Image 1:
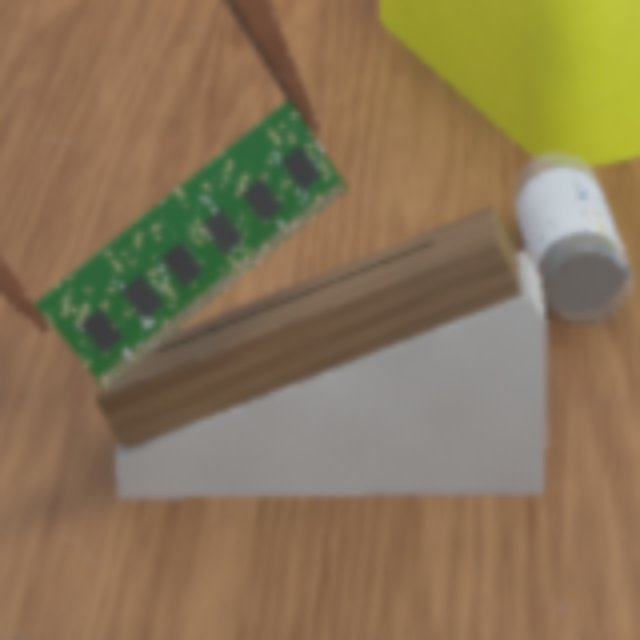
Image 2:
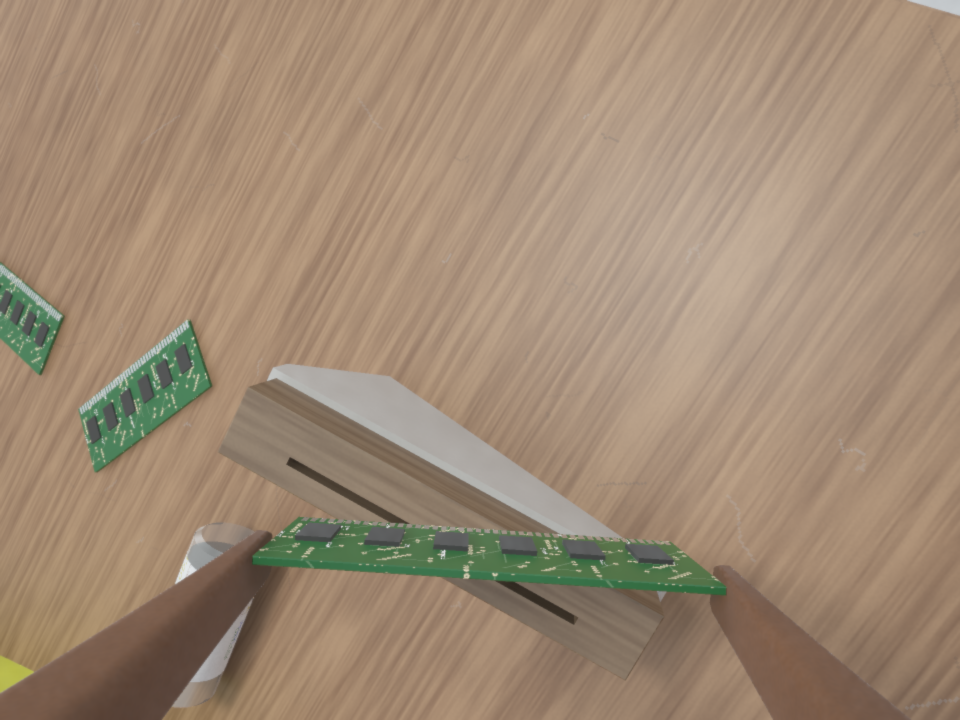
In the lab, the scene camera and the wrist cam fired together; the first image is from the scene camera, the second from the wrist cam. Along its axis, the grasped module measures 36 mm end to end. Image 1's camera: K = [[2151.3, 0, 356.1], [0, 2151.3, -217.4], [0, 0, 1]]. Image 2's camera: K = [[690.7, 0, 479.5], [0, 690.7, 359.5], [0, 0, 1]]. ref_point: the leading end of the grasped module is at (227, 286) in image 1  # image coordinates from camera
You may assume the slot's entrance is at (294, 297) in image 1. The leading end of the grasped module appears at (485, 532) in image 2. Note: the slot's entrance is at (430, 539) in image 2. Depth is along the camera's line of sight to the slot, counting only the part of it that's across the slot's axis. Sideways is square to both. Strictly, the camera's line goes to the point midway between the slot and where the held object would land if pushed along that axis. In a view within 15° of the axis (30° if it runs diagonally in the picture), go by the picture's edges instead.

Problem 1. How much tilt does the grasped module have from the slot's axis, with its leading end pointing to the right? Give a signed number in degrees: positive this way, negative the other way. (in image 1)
7
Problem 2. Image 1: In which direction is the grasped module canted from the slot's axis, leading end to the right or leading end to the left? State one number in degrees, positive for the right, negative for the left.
7
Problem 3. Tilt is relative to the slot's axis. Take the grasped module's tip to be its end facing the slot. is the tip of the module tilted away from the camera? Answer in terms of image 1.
yes
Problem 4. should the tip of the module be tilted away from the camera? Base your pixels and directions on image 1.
no
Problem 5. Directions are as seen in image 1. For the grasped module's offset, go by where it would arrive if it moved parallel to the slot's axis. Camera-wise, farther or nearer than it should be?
Nearer
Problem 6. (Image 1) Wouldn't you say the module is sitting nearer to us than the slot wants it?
Yes
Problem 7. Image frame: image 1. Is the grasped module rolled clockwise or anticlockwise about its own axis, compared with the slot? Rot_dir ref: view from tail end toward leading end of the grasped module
anticlockwise
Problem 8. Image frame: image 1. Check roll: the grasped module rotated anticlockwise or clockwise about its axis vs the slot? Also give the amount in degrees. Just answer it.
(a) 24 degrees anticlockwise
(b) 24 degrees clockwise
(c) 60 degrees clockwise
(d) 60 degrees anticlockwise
a
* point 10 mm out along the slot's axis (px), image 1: (279, 269)
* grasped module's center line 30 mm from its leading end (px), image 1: (173, 213)
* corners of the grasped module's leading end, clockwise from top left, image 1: (108, 382), (341, 191), (343, 193), (110, 384)
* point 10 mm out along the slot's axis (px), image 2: (422, 554)
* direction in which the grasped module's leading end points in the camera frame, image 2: [-0.02, 0.02, 1.00]
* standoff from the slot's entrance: 20 mm
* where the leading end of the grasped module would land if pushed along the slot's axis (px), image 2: (494, 505)
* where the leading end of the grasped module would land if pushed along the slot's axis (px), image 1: (258, 343)
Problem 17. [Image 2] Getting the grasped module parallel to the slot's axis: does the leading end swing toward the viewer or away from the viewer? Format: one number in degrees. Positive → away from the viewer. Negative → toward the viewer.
-10
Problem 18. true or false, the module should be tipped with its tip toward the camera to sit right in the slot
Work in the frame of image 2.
true
